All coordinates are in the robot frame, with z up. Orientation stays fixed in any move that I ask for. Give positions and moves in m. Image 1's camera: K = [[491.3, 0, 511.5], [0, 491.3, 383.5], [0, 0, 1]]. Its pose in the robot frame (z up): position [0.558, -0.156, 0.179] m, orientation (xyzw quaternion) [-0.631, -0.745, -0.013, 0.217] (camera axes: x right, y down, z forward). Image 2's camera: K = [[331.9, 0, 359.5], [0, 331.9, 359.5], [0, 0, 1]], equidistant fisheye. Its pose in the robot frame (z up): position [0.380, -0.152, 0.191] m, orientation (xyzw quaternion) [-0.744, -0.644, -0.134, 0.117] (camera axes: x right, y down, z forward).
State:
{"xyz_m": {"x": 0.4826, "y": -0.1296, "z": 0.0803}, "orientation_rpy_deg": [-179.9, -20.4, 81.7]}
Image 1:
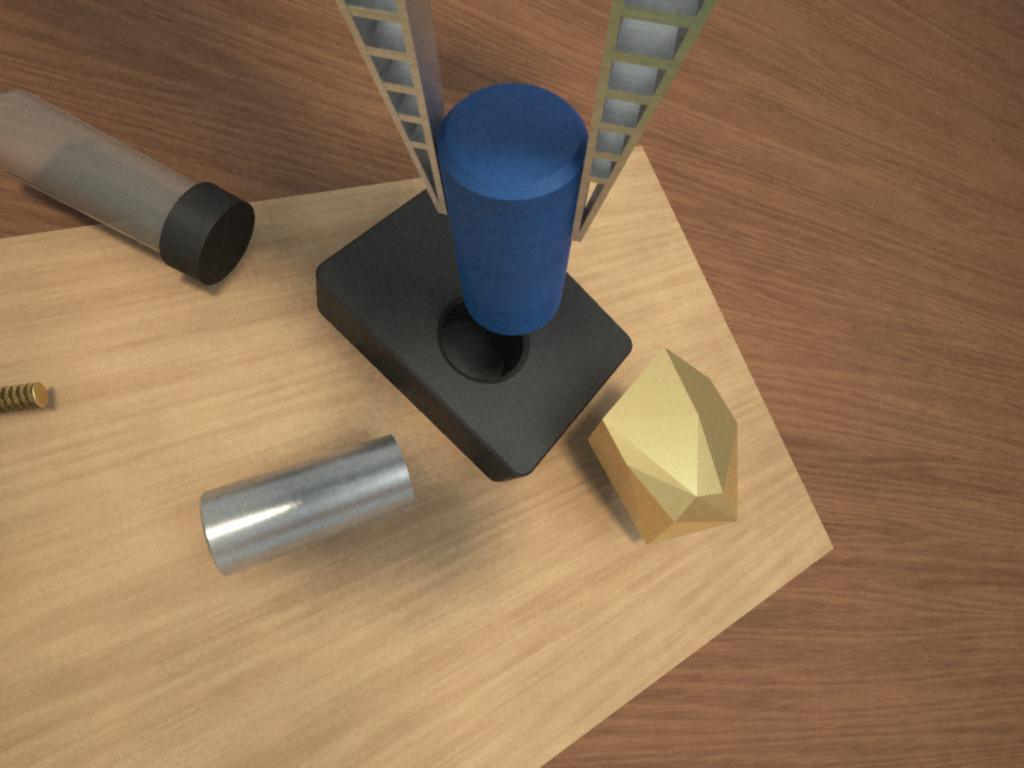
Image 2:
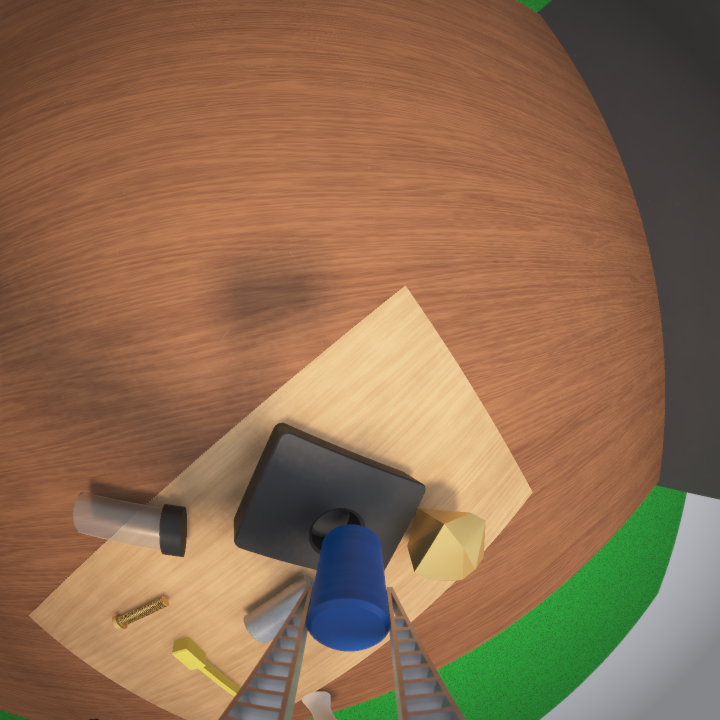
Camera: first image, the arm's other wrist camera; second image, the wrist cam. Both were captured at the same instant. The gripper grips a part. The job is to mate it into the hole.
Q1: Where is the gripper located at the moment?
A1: {"x": 0.4826, "y": -0.1296, "z": 0.0803}
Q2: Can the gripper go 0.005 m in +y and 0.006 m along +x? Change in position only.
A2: {"x": 0.0060, "y": 0.0050, "z": 0.0000}
